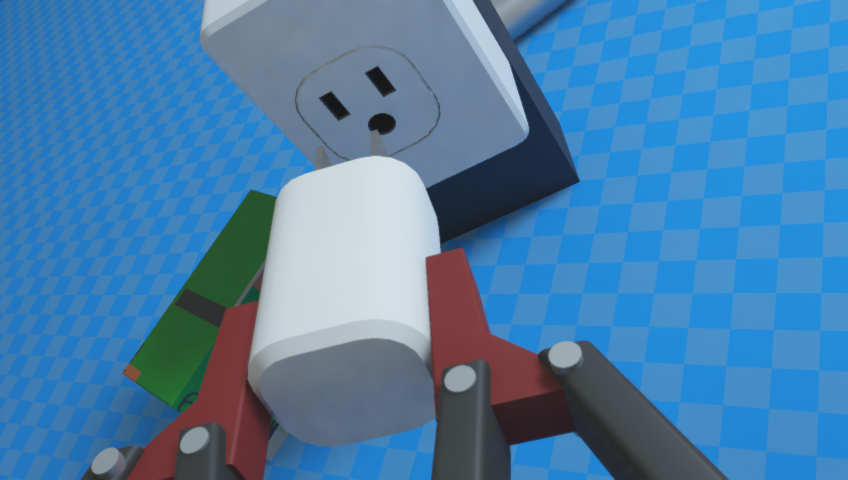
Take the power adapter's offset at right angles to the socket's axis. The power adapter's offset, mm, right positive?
-3.4 mm

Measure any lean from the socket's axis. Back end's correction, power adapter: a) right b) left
a

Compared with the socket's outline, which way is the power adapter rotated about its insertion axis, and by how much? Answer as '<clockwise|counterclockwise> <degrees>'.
clockwise 12.1

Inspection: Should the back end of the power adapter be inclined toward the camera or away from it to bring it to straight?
The back end should be inclined 8.1° away from the camera.

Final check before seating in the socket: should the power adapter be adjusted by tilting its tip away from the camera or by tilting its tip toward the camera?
It should be adjusted by tilting its tip 8.1° toward the camera.

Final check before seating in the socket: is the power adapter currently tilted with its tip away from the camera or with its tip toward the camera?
It is tilted with its tip 8.1° away from the camera.

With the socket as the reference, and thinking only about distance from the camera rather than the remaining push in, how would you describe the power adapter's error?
Further from the camera than the target
